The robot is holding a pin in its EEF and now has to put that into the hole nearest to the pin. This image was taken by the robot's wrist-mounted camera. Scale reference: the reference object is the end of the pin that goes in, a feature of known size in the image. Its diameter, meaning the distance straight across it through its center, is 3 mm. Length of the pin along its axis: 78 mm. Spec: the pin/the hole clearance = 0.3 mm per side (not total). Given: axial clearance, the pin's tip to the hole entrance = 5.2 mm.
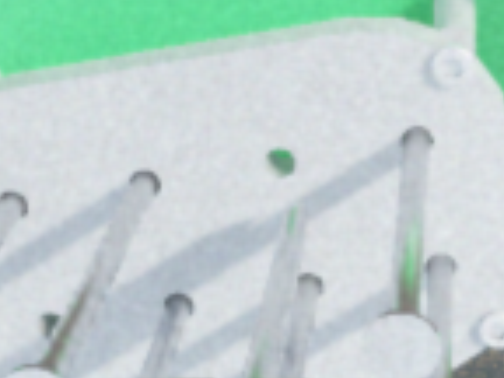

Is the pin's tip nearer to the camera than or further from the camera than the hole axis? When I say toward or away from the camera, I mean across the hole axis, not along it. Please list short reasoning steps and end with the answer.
Tip at (300, 205), hole at (279, 163)
Gap along the axis ≈ 5.2 mm
Pushed straight in, it lands at (305, 187)
Its miss has a component of 17.0 px further from the camera
Scale that way ≈ 8.02 px/mm
Offset = 17.0 / 8.02 = 2.1 mm
Answer: further
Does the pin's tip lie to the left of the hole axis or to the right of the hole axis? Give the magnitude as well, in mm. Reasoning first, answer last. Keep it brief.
Tip at (300, 205), hole at (279, 163)
Gap along the axis ≈ 5.2 mm
Pushed straight in, it lands at (305, 187)
Its miss has a component of 30.8 px to the right
Scale that way ≈ 8.69 px/mm
Offset = 30.8 / 8.69 = 3.5 mm
Answer: 3.5 mm right
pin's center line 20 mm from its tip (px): (282, 280)
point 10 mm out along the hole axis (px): (270, 195)
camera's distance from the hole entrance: 17.7 cm
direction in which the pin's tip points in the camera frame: [0.02, -0.45, 0.89]
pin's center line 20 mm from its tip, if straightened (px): (282, 280)
